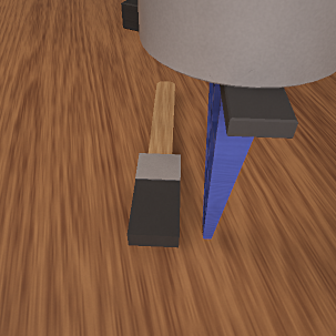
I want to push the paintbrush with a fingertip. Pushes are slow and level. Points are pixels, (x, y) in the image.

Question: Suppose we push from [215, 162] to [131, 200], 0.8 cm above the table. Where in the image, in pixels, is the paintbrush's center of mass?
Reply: [160, 154]

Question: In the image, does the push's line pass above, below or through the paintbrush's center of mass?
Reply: Below it

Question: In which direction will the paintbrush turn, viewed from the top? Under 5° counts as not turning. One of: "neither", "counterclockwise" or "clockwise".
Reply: clockwise
